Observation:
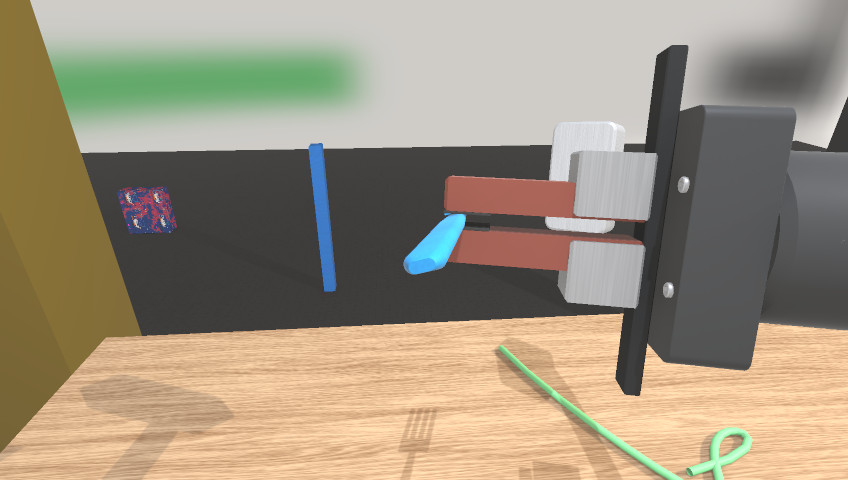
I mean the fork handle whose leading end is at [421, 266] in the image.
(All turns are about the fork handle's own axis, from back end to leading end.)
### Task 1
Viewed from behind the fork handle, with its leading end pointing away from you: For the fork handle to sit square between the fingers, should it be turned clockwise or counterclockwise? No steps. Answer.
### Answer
counterclockwise

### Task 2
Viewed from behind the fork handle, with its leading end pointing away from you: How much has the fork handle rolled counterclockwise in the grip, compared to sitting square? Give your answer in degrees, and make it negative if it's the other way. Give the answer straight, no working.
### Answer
-18
